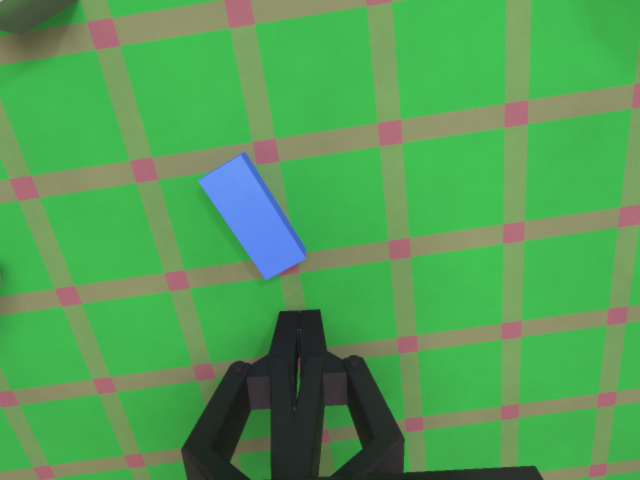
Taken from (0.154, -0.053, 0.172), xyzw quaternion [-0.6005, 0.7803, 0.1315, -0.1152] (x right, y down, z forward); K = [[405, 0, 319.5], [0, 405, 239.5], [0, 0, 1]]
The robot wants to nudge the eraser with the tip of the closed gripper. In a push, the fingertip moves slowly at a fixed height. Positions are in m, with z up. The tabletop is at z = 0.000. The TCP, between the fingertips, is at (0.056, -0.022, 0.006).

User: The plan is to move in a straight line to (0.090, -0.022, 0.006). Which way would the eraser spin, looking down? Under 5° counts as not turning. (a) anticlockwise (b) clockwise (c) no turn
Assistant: c

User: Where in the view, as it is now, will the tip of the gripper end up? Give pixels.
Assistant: (279, 261)

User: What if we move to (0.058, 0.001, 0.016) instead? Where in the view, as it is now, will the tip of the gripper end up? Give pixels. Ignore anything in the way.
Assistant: (250, 344)

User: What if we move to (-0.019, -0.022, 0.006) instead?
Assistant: (338, 442)

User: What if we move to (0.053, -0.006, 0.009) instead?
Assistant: (268, 340)

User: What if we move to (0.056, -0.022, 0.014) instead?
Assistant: (300, 333)

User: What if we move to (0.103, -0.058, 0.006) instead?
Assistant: (353, 213)

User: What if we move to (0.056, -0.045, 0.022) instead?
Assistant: (351, 331)
